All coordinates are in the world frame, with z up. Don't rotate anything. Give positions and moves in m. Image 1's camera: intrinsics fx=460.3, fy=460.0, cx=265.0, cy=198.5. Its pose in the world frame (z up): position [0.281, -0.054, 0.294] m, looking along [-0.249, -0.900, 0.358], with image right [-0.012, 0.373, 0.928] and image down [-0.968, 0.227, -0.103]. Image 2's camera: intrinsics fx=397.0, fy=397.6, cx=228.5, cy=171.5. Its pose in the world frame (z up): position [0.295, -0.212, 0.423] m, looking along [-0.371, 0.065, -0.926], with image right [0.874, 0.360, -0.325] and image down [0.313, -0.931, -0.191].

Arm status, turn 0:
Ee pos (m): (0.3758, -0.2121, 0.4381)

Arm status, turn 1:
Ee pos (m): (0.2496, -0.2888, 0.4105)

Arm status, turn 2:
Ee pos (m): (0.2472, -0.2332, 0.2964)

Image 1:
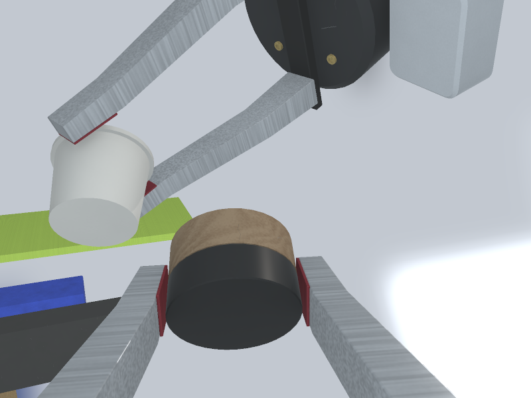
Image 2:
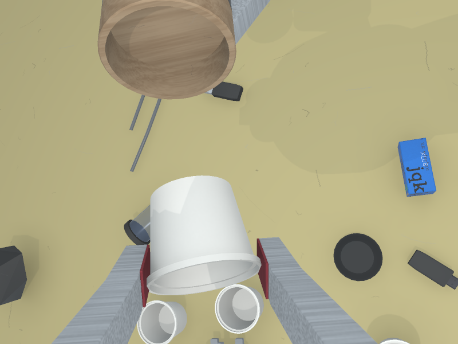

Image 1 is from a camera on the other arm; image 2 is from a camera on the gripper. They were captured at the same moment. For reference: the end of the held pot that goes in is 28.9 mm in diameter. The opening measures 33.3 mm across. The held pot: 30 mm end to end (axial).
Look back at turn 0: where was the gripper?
(0.3758, -0.2121, 0.4381)
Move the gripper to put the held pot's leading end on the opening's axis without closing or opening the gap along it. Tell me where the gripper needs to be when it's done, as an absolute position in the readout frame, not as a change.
(0.2542, -0.2161, 0.3397)
